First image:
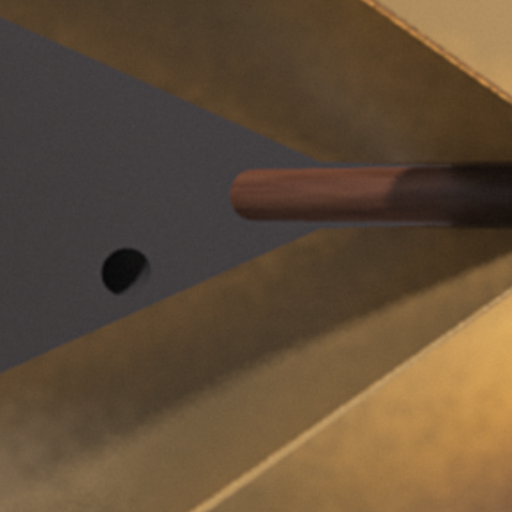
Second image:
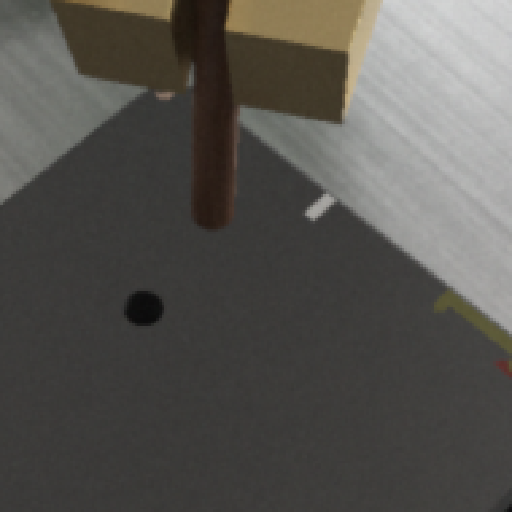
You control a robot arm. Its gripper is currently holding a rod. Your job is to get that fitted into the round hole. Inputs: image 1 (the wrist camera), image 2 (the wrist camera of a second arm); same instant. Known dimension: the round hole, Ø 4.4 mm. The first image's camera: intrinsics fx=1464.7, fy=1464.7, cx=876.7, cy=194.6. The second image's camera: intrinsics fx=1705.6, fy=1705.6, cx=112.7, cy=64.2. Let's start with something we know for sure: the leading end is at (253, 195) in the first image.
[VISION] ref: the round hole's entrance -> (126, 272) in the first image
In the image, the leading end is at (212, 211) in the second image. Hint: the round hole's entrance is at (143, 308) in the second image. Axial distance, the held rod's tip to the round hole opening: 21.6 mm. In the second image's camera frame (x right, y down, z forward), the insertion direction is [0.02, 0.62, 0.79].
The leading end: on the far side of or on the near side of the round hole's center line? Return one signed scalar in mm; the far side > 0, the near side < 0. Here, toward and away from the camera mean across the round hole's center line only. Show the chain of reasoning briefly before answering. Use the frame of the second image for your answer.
The second image: leading end at (212, 211), round hole at (143, 308)
The first image: leading end at (253, 195), round hole at (126, 272)
Let g be the gap along the axis, d the offset away from the second image's camera, and s the offset to the right in the second image
s ≈ 6.7 mm
In the second image it looks 9.2 mm out along the axis: 0.5 g + 0.87 d - 0.03 s = 9.2
In the first image it looks 8.5 mm out along the axis: 0.42 g - 0.86 d - 0.28 s = 8.5
Solving: g = 21.5 mm, d = -1.6 mm
=> -1.6
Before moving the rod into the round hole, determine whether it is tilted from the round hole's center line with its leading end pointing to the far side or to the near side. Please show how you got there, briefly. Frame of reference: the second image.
If it were straight, the rod would be seen about 33° from end-on
It's seen about 30° from end-on
Its back end leans 33 - 30 = 3° to the near side, so its leading end points to the far side
=> Far side
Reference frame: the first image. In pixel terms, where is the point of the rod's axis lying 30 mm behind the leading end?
(505, 195)
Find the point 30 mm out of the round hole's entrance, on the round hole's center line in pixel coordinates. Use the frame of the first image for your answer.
(307, 284)
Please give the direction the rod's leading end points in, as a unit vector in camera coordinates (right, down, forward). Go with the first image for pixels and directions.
[-0.82, 0.00, 0.57]
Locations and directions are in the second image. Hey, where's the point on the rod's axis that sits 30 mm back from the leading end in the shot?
(218, 28)
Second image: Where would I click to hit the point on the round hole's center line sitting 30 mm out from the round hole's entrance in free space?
(142, 145)
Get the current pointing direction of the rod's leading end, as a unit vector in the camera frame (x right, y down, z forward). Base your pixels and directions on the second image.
[0.03, 0.57, 0.82]
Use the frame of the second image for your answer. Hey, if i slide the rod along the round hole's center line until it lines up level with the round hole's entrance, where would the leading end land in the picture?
(206, 323)
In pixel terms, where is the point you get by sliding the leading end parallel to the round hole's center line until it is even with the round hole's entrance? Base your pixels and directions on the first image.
(128, 195)
